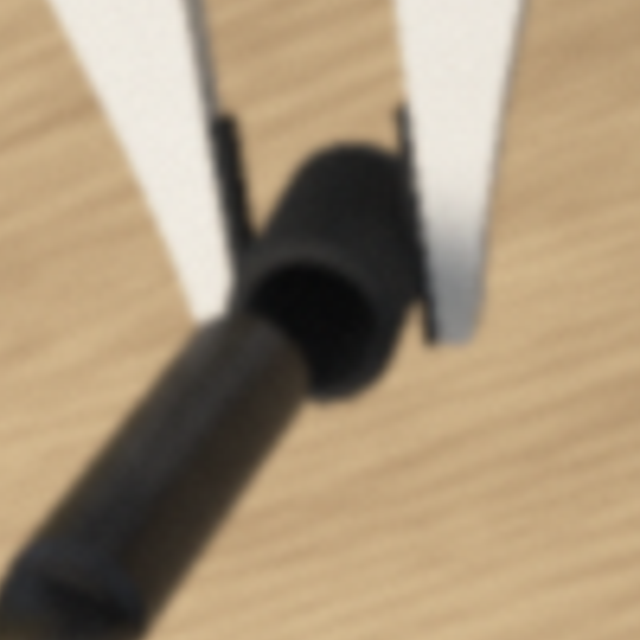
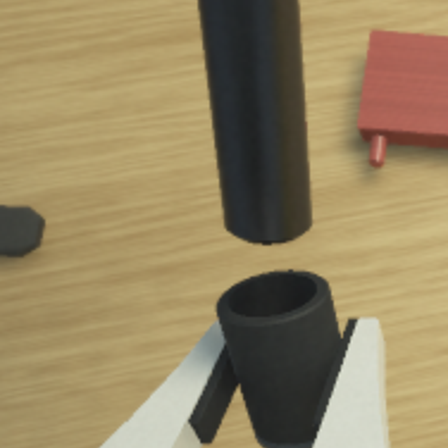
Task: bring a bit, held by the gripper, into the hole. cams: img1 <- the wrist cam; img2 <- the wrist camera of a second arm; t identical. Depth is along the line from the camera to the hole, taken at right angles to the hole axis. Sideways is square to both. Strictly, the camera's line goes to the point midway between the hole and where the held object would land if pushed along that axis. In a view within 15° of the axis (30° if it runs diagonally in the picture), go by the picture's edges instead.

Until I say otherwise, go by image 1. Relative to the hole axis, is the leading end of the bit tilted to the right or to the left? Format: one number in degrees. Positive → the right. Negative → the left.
6
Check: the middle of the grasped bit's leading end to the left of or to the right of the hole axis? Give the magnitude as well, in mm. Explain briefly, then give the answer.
Leading end at (250, 368), hole at (311, 325)
Gap along the axis ≈ 12.0 mm
Pushed straight in, it lands at (279, 311)
Its miss has a component of 35.0 px to the left
Scale that way ≈ 10.9 px/mm
Offset = 35.0 / 10.9 = 3.2 mm
Final answer: left, 3.2 mm
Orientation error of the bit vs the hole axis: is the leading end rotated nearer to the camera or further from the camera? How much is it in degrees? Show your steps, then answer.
If it were straight, the bit would be seen about 30° from end-on
It's seen about 36° from end-on
Its rear end leans 36 - 30 = 6° further from the camera, so its leading end points nearer to the camera
Final answer: nearer, 6°
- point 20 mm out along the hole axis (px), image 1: (264, 423)
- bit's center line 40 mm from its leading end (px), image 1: (69, 612)
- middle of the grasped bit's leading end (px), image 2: (269, 230)
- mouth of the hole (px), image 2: (273, 294)
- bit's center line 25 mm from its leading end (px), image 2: (254, 58)
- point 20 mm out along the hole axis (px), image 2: (241, 174)
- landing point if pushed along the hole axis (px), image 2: (287, 300)
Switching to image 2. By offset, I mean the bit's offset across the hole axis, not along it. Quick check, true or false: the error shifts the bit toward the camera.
True
